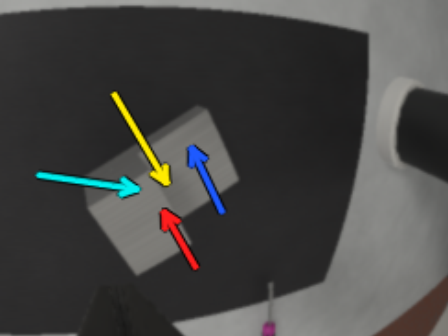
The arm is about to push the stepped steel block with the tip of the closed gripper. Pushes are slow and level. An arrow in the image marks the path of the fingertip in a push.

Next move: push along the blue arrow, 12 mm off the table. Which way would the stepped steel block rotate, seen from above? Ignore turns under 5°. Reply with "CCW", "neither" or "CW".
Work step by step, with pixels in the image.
The push goes from [221, 211] to [192, 148].
In the image, it goes mostly up.
The center of mass is at [153, 194]. Projected to the push's height, it's at [151, 190].
The push's line passes right of the center of mass.
Pushing up, right of the center of mass, turns it counterclockwise.
Answer: CCW
